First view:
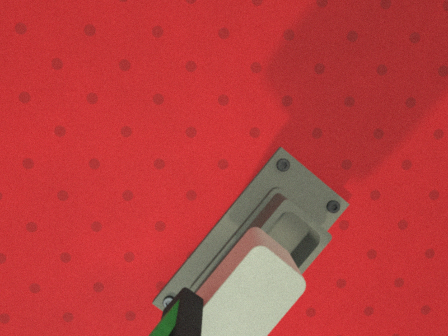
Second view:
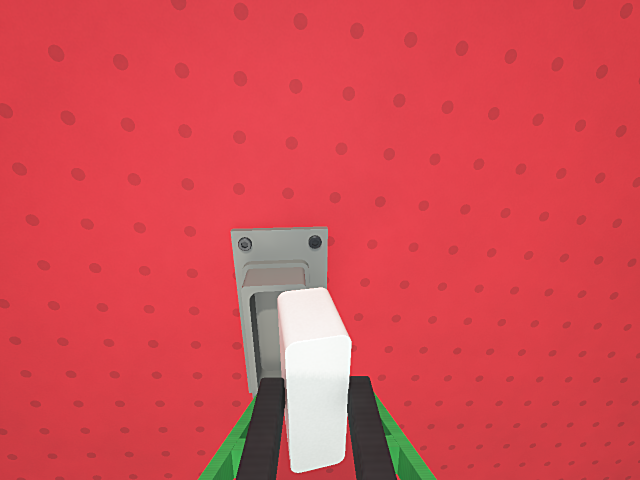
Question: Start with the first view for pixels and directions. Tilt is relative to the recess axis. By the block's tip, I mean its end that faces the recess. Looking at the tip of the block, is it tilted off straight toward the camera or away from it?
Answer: Away

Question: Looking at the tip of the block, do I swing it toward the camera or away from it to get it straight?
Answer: Toward

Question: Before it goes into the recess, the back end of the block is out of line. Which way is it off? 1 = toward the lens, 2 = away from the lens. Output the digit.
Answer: 1

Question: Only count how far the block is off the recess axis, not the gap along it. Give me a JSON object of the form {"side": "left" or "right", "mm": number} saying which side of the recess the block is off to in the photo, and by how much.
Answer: {"side": "left", "mm": 14.4}

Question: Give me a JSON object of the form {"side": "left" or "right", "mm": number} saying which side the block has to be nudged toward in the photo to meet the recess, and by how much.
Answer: {"side": "right", "mm": 14.4}

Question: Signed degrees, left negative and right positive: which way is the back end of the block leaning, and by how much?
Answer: -4°

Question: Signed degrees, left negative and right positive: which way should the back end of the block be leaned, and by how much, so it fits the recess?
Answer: +4°
